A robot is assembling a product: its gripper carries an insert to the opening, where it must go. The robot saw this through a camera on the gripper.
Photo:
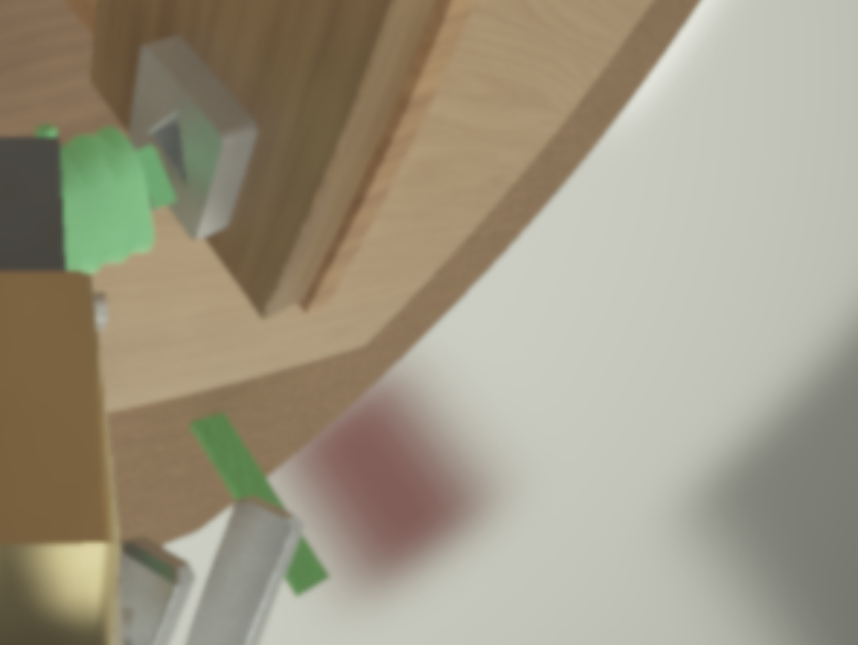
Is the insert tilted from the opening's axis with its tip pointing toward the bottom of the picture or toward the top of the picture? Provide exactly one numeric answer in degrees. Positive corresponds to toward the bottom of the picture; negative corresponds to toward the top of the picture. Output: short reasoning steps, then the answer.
Tip at (159, 176)
10 mm back along its center line: (112, 194)
If it were straight, that would be at (112, 194)
The difference has a component of 0.0 px toward the top of the picture
At about 5.45 px/mm, that's 0.0 / 5.45 = 0.0 mm
Its back end leans asin(0.0 / 10) = 0° that way
Answer: 0
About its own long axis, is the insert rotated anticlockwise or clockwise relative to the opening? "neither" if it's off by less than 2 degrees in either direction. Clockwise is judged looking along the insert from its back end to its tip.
Anticlockwise
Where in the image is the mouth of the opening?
(169, 144)
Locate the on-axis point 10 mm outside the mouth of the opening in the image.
(122, 161)
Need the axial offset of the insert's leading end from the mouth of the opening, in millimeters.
2.9 mm
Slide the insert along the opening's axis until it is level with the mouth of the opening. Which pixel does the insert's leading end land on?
(172, 172)
